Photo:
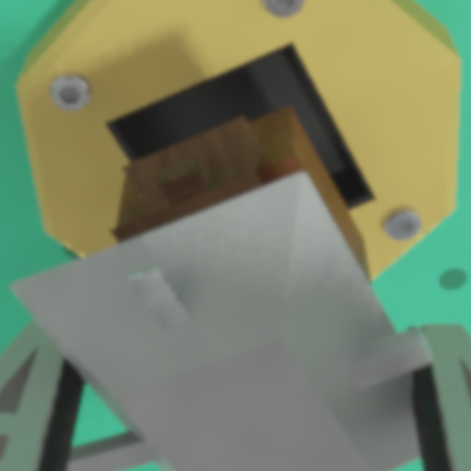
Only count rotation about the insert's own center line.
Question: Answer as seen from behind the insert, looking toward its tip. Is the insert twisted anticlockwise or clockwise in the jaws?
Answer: Anticlockwise

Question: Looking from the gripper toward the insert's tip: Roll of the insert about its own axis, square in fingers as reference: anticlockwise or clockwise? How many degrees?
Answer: Anticlockwise, 27 degrees

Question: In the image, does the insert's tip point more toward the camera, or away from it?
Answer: Away

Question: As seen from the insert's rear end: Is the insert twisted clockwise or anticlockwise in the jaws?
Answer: Anticlockwise
